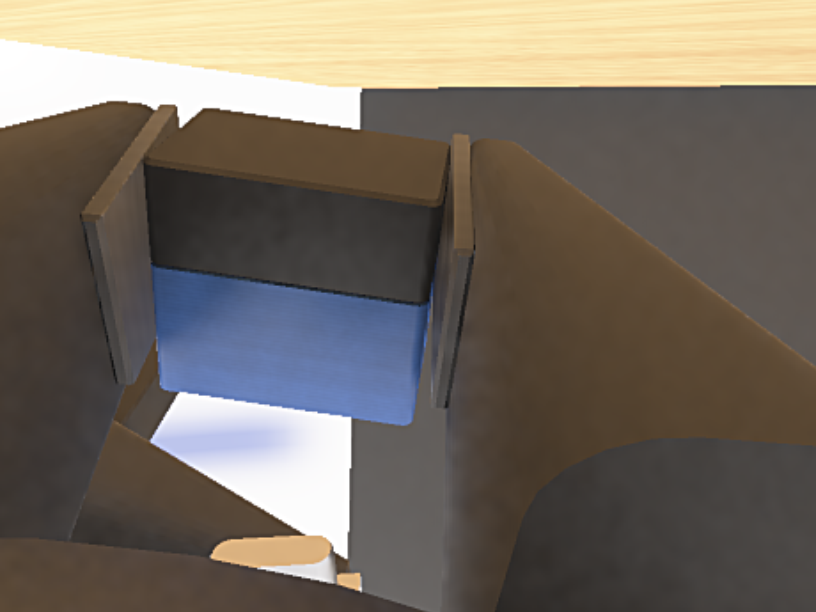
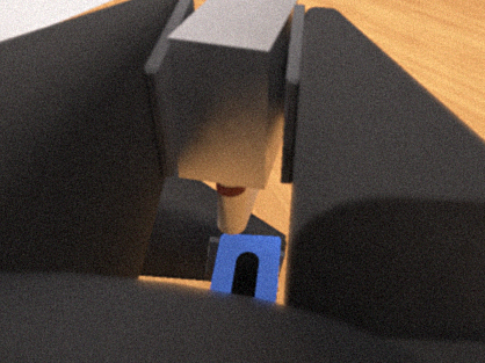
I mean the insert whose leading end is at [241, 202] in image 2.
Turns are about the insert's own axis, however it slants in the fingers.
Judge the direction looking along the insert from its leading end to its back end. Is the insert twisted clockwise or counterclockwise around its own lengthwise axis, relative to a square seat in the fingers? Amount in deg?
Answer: counterclockwise, 8°

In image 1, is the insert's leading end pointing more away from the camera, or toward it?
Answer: toward
